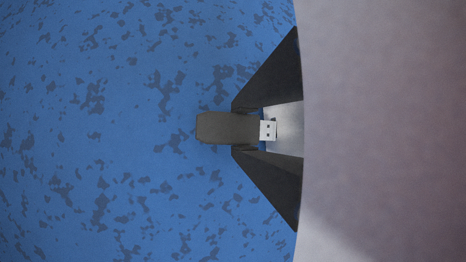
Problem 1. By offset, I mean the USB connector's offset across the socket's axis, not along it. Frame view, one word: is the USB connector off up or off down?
down

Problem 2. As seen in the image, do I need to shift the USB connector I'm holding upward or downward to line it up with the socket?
upward

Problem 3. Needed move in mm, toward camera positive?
-3.0 mm

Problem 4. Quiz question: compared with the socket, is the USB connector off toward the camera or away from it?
Toward it

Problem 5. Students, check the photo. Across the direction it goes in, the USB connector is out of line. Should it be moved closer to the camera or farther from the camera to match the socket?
Farther

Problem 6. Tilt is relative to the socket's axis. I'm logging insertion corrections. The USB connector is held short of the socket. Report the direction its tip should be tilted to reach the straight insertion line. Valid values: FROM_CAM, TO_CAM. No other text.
FROM_CAM

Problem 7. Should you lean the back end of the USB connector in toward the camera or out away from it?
toward

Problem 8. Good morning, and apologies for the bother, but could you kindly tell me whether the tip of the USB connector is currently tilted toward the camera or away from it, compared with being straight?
Toward

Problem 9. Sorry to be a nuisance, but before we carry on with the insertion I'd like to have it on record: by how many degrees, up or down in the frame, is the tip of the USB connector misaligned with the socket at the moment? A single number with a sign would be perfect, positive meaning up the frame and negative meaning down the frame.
-3.1°

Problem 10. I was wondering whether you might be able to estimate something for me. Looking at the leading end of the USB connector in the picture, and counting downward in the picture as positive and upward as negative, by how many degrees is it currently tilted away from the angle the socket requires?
+3.1°

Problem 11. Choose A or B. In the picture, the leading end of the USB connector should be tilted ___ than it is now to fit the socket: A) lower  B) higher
B
